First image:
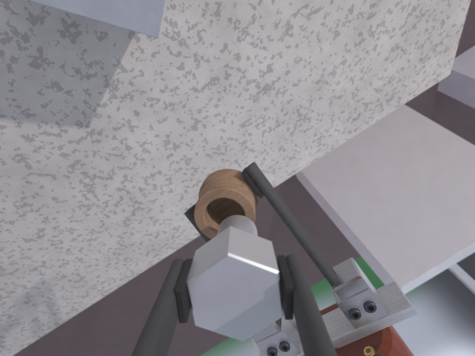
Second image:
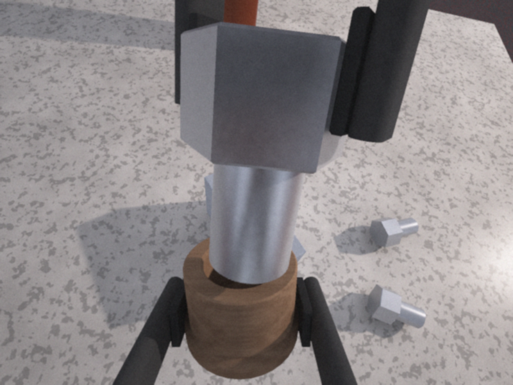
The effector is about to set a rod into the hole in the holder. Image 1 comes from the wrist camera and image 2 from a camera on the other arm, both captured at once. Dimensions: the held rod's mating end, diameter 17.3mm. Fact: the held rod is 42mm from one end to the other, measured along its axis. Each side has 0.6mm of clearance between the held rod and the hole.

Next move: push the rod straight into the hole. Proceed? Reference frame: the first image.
Not yet. Tilt the rod's tail end 7° further from the camera, pivoting on its tip. Shift the rod 6.9 mm to the left and 3.3 mm nearer to the camera. Then guide it straight in.
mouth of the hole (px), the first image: (224, 216)
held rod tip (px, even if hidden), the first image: (237, 232)
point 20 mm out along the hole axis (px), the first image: (218, 242)
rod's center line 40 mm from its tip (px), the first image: (235, 294)
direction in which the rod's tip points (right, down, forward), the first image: [0.01, -0.26, 0.97]
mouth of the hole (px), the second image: (240, 260)
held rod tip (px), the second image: (248, 260)
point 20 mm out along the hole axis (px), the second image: (238, 186)
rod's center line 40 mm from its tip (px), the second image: (272, 58)
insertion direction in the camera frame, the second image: [0.00, 0.91, 0.42]
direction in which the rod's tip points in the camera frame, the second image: [-0.11, 0.92, 0.37]
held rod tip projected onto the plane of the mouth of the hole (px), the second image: (249, 280)
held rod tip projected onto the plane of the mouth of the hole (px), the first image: (238, 225)
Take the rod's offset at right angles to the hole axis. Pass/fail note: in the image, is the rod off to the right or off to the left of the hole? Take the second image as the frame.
Off to the right
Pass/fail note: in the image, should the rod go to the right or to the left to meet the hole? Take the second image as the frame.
To the left
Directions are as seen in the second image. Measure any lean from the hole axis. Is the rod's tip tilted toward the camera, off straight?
Yes.
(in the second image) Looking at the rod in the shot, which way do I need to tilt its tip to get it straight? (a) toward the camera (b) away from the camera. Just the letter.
b
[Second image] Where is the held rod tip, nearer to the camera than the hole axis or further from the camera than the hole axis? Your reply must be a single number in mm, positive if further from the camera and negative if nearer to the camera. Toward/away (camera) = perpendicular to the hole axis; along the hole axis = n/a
-7.4
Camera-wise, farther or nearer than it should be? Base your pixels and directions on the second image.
Nearer
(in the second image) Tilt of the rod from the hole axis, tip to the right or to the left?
left
